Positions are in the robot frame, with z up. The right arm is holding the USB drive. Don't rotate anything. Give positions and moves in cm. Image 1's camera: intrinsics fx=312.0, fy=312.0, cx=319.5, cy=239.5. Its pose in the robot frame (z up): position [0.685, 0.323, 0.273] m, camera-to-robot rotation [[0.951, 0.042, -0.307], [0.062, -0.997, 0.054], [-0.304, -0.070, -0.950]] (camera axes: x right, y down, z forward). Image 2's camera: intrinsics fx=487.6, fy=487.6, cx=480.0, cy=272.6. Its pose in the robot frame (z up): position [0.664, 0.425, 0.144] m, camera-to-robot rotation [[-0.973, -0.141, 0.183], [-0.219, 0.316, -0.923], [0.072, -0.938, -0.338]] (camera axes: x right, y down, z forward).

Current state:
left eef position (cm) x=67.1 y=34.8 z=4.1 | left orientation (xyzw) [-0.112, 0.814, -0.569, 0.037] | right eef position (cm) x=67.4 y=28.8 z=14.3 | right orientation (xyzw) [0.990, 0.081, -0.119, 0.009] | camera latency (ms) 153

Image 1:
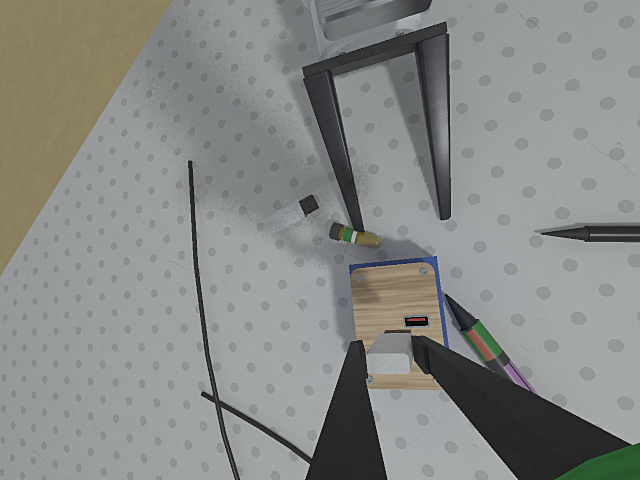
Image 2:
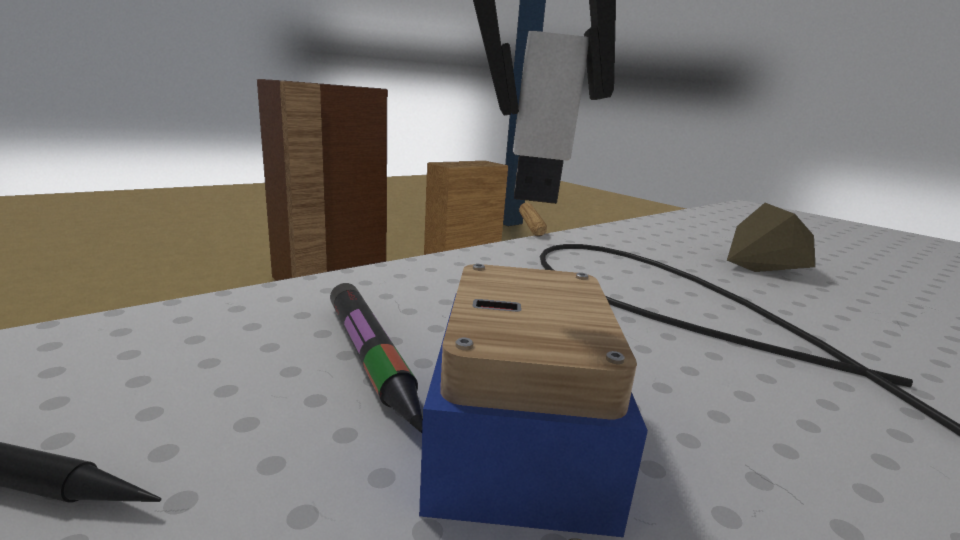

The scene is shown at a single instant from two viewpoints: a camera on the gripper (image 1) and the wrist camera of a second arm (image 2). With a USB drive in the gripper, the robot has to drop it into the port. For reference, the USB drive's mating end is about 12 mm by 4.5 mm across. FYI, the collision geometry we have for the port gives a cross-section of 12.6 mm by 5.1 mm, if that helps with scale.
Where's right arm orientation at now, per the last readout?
[0.990, 0.081, -0.119, 0.009]
